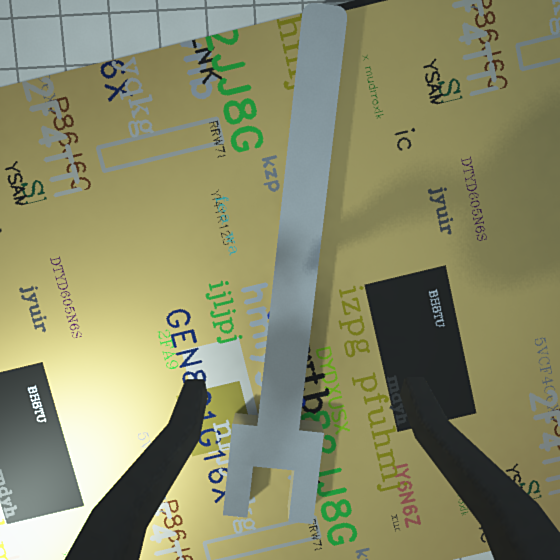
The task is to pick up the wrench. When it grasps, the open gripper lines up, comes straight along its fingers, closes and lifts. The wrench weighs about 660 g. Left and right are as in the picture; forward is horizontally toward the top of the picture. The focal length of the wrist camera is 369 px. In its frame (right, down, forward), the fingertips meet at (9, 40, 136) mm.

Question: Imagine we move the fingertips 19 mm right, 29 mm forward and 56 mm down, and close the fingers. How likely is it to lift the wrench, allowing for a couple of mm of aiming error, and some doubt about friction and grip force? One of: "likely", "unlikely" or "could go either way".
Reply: likely

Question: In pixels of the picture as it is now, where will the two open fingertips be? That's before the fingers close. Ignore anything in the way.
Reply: (263, 293) and (403, 292)

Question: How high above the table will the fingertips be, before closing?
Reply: 10 mm
